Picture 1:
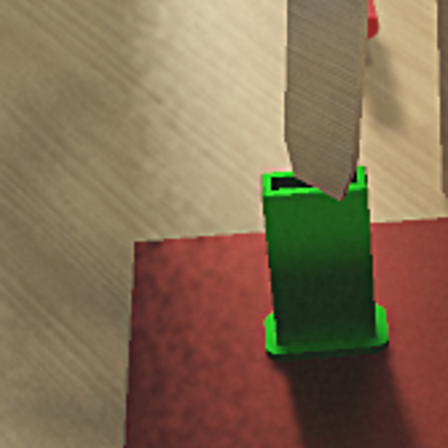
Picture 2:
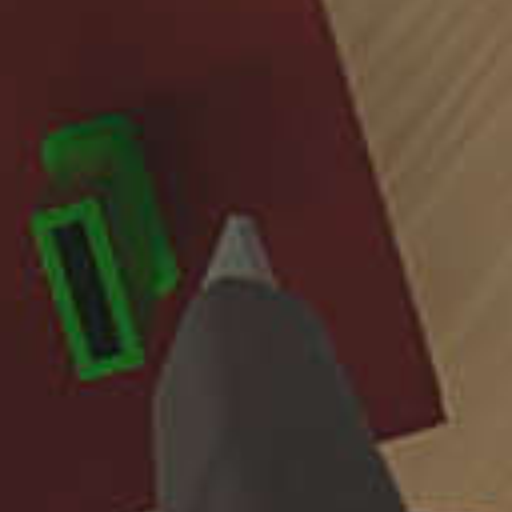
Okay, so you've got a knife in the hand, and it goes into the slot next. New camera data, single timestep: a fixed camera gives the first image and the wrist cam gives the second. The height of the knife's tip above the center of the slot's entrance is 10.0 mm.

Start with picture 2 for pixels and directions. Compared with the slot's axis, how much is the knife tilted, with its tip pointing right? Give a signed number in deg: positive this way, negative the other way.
-3

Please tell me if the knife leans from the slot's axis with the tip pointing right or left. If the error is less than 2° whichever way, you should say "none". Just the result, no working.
Left

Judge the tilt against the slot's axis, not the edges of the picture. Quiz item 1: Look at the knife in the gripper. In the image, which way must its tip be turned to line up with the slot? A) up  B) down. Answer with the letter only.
A

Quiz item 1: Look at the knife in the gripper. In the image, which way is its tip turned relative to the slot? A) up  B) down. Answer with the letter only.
B

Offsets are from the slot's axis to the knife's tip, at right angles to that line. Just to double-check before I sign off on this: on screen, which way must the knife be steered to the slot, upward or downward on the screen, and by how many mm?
Downward, 4.8 mm

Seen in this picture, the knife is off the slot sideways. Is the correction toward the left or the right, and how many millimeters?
Toward the left, 13.2 mm

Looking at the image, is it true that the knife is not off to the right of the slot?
No

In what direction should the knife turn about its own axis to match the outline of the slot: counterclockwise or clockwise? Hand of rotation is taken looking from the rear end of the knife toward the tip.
Counterclockwise

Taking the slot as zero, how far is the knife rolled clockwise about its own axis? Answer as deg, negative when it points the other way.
39

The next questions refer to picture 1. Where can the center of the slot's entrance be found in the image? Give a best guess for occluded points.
[314, 180]

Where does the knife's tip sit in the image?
[319, 187]

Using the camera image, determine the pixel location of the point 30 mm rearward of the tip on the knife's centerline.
[325, 42]

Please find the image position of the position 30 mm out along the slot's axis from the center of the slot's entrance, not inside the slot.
[302, 34]

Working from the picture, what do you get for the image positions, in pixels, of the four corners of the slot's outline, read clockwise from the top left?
[270, 177], [356, 170], [357, 183], [271, 190]

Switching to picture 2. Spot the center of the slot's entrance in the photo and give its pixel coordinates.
[87, 291]

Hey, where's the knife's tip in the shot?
[214, 269]

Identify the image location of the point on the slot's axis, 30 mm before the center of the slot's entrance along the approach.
[62, 377]

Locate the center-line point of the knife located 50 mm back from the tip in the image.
[235, 357]

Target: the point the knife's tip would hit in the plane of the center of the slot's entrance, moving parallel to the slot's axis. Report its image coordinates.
[216, 244]

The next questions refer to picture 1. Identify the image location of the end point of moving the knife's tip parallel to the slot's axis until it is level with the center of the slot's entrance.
[322, 234]

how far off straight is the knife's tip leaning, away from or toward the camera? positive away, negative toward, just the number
+5°

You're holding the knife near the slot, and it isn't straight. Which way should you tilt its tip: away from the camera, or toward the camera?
toward
